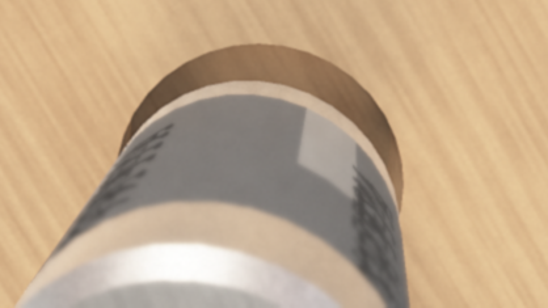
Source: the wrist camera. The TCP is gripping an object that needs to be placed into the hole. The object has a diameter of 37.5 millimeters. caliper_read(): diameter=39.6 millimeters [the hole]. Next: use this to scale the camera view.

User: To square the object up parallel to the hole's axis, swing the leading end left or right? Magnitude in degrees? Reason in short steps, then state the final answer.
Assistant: Leading end at [252, 220]
20 mm back along its center line: [237, 278]
If it were straight, that would be at [249, 289]
The difference has a component of 12.9 px left
At about 8.89 px/mm, that's 12.9 / 8.89 = 1.5 mm
Its rear end leans asin(1.5 / 20) = 4° that way, so its leading end points right
=> left, 4 degrees
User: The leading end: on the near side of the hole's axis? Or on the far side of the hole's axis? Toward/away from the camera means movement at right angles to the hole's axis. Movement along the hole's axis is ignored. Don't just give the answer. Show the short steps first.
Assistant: Leading end at [252, 220], hole at [258, 183]
Gap along the axis ≈ 11.1 mm
Pushed straight in, it lands at [252, 190]
Its miss has a component of 6.5 px to the far side
Scale that way ≈ 6.96 px/mm
Offset = 6.5 / 6.96 = 0.9 mm
=> far side
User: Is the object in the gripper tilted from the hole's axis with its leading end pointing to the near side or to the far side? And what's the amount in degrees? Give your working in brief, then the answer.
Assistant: If it were straight, the object would be seen about 22° from end-on
It's seen about 19° from end-on
Its rear end leans 22 - 19 = 3° to the near side, so its leading end points to the far side
=> far side, 3 degrees
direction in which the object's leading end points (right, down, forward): [0.12, -0.09, 0.99]
